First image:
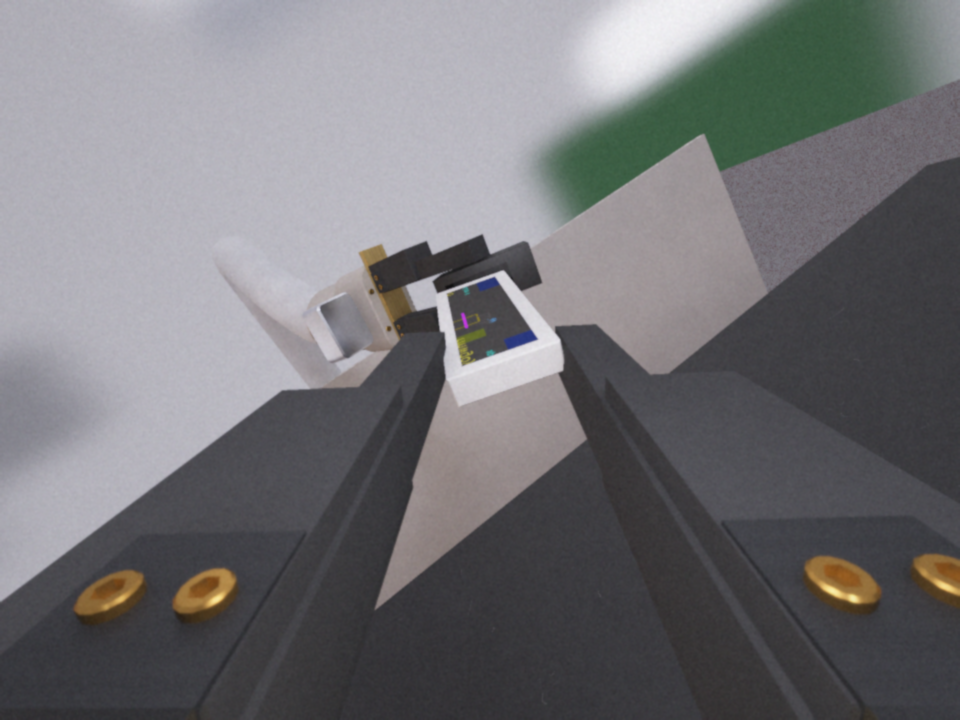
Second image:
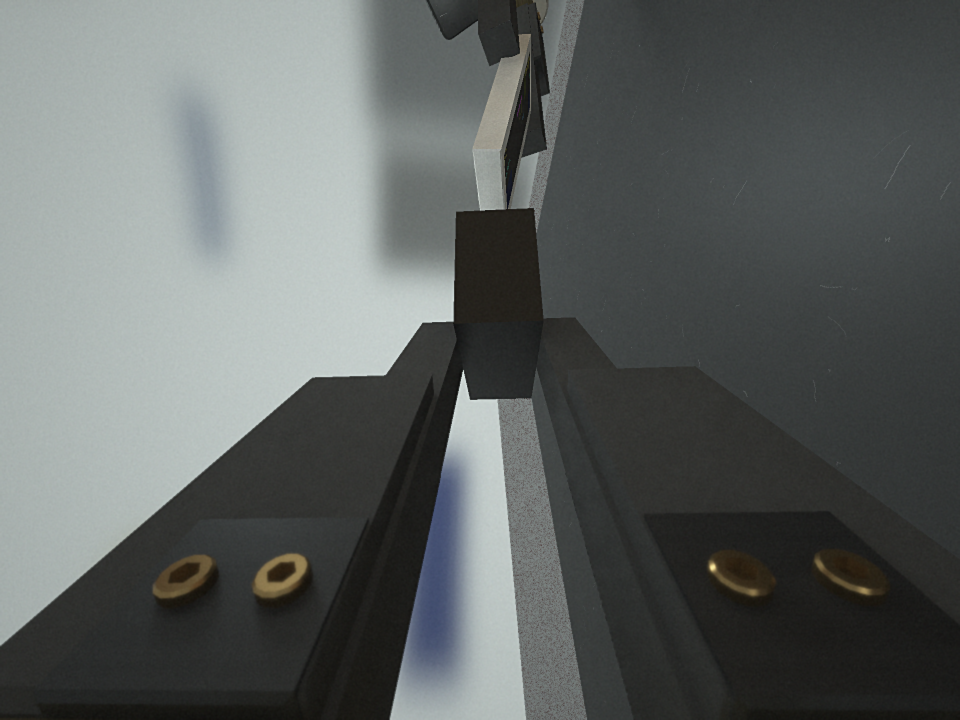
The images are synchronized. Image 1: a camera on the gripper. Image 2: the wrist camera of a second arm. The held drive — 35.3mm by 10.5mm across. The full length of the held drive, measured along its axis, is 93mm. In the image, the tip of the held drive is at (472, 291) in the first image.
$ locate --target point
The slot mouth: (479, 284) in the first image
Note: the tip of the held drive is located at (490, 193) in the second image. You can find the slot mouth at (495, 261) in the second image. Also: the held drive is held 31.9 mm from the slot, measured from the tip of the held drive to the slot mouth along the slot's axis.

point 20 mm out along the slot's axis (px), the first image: (478, 289)
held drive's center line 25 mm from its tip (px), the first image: (479, 306)
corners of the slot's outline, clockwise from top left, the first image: (444, 286), (506, 261), (514, 283), (453, 307)
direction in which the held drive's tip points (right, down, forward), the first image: [-0.13, -0.41, 0.90]
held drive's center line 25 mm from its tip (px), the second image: (500, 155)
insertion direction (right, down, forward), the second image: [0.01, 0.90, -0.43]
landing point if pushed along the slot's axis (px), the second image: (492, 258)
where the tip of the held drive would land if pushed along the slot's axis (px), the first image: (475, 284)

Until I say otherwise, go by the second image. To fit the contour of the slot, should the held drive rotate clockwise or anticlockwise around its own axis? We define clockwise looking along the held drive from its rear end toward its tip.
anticlockwise

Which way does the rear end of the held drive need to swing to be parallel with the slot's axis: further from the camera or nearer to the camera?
nearer

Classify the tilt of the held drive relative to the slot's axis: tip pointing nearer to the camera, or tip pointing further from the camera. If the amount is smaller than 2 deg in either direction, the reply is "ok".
nearer

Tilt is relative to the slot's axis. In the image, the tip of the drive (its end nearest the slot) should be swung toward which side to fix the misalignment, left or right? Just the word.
right

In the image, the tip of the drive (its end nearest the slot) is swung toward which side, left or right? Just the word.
left

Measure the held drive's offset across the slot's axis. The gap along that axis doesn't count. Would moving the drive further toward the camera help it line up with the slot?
No

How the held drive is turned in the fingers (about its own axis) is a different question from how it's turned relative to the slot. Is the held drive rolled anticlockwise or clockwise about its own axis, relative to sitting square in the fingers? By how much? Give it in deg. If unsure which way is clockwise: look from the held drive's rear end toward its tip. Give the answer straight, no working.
anticlockwise, 14.3 deg

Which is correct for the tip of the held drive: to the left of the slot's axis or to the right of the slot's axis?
left

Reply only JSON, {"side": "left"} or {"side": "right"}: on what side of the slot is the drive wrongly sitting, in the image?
{"side": "left"}

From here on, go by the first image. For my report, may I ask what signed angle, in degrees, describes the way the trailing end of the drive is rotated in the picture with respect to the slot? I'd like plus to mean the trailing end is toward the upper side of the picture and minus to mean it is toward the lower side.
-7.3°

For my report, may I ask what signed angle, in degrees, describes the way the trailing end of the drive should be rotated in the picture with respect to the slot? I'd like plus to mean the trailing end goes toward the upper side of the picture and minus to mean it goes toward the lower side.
+7.3°

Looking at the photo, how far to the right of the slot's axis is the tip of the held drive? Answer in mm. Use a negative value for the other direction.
-2.2

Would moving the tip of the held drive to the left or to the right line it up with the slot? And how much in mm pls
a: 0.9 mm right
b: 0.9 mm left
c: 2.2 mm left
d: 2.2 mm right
d
